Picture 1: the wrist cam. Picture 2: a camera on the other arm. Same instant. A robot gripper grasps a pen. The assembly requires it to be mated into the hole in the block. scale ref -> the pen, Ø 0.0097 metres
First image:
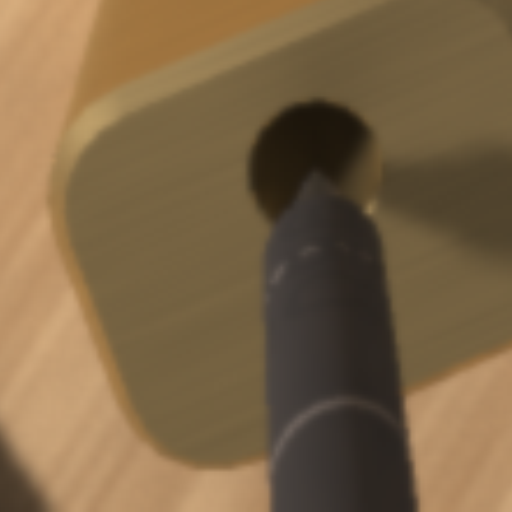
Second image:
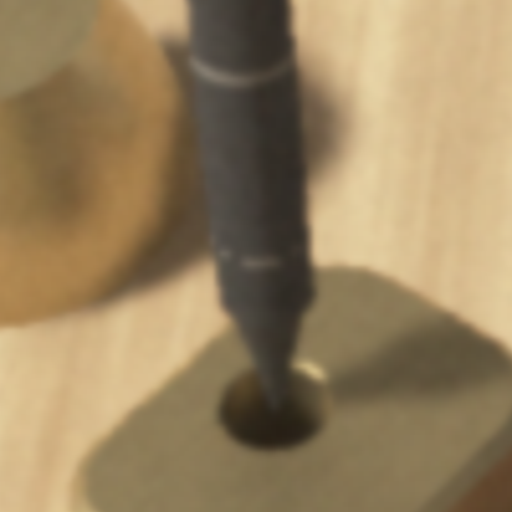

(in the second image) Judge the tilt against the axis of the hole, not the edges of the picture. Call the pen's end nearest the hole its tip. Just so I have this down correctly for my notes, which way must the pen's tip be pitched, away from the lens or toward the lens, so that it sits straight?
Away
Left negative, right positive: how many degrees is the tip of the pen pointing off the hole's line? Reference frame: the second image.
-2.2°
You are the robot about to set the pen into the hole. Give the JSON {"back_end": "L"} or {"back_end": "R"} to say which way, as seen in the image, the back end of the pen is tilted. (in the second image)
{"back_end": "R"}
